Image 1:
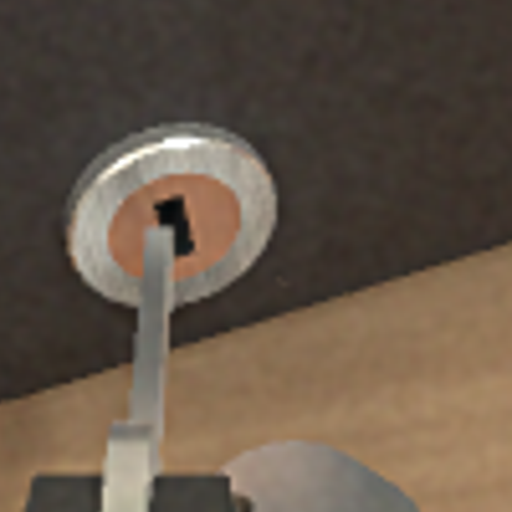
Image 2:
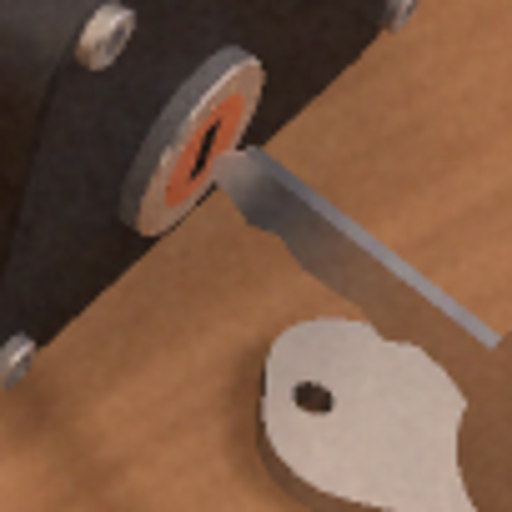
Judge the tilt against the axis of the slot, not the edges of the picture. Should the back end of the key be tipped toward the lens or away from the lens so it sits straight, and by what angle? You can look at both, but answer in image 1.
Away from the lens, 8°

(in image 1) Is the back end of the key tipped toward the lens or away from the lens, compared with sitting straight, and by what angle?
Toward the lens, 8°

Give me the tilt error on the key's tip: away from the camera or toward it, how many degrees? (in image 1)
Away from the camera, 8°

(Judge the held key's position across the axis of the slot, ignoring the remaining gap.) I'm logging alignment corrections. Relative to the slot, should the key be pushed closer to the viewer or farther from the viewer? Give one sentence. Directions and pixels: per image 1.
It should be pushed farther from the viewer.

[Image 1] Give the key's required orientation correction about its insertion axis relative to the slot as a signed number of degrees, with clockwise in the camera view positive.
-9°

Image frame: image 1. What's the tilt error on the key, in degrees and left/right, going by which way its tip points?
15° right

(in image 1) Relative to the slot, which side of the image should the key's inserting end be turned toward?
Left

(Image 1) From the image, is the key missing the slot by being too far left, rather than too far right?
Yes

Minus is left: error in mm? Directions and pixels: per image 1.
-1 mm

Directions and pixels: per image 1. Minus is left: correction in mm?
1 mm
